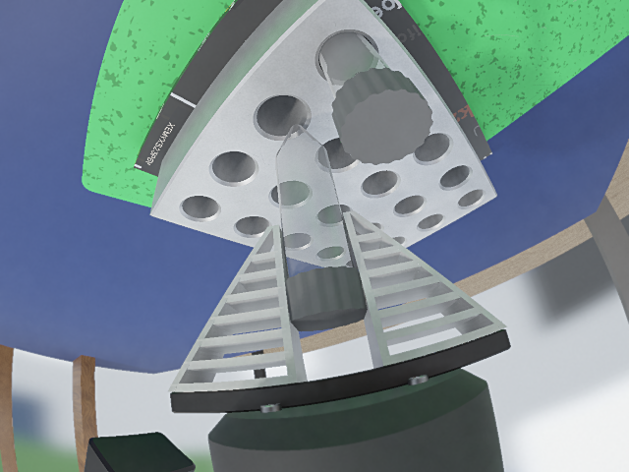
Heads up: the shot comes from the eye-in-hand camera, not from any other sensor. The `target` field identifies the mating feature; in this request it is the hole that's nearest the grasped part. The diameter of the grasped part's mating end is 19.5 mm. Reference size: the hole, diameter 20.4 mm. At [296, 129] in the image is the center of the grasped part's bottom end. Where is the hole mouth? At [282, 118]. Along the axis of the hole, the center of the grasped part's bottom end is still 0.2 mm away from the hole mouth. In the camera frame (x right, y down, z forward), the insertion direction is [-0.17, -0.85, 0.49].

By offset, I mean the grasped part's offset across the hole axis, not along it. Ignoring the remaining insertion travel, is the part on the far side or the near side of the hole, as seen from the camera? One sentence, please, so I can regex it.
It is on the far side.

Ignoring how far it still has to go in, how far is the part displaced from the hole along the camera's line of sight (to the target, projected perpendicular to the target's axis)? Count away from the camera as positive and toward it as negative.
+6 mm
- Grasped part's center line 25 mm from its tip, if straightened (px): [304, 171]

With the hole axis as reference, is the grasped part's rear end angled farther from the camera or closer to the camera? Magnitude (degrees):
2 deg farther

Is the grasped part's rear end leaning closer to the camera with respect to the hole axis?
No

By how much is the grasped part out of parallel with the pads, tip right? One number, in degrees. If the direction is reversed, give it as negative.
1
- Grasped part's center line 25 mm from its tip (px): [303, 173]
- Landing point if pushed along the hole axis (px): [296, 128]

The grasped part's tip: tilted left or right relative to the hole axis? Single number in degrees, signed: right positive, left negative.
1

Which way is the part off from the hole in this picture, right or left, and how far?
Right, 5 mm

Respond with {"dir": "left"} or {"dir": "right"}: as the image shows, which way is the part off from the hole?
{"dir": "right"}
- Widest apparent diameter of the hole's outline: 51 px
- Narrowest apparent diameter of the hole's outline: 40 px
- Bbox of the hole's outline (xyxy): [256, 97, 307, 138]
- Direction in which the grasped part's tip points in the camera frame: [-0.16, -0.87, 0.47]
